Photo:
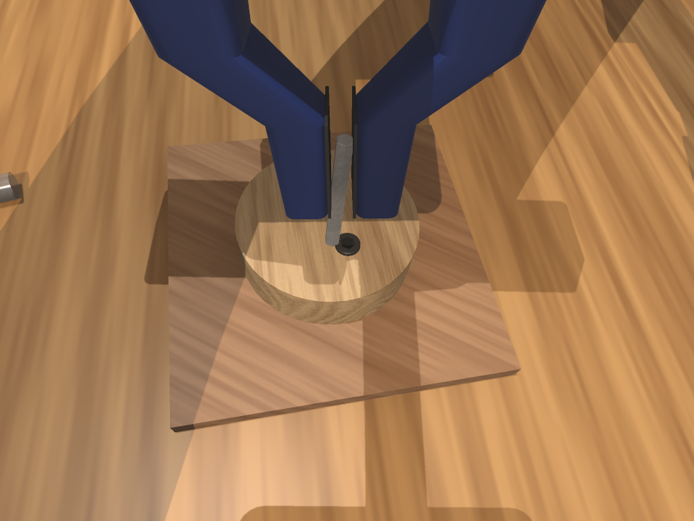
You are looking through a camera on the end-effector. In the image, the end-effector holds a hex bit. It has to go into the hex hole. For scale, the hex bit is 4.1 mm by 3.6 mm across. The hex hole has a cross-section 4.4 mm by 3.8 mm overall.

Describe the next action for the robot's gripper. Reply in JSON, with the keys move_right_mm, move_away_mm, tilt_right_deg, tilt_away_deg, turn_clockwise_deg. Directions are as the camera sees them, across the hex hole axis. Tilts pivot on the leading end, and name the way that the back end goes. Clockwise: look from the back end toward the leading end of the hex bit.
{"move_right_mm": 4.5, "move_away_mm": 5.4, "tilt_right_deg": -1, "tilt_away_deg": -2, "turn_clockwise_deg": -10}
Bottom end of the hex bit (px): (331, 241)
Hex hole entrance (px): (347, 242)
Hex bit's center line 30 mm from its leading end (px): (342, 162)
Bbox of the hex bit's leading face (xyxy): [325, 235, 338, 247]
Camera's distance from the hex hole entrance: 14.3 cm
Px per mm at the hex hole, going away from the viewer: 2.9
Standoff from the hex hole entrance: 8.2 mm
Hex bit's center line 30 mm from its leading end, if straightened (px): (338, 166)
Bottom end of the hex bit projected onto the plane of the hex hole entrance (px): (330, 256)
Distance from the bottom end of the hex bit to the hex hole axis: 7.0 mm
